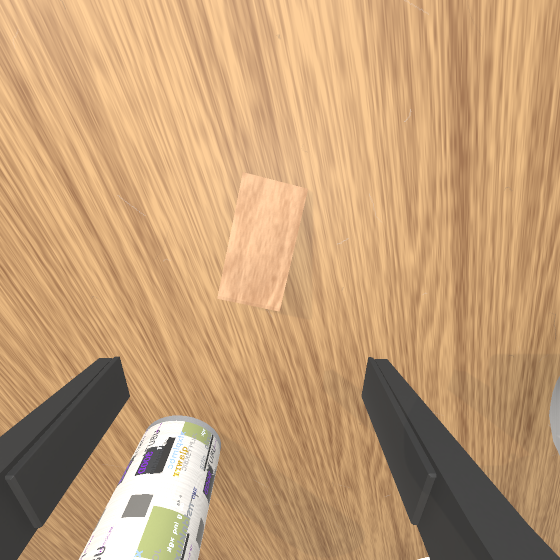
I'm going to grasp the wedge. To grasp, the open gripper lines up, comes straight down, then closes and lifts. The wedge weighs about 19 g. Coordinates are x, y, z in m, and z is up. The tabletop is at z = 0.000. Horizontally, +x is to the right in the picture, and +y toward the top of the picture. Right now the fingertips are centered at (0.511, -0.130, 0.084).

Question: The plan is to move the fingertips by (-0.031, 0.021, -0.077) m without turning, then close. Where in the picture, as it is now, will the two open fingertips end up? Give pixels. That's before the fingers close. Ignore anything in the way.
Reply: (136, 256) and (276, 257)

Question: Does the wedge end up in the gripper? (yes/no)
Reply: no

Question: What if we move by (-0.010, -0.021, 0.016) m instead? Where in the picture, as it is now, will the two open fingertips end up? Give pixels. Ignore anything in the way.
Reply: (82, 464) and (341, 463)

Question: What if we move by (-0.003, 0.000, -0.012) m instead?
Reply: (134, 354) and (346, 355)
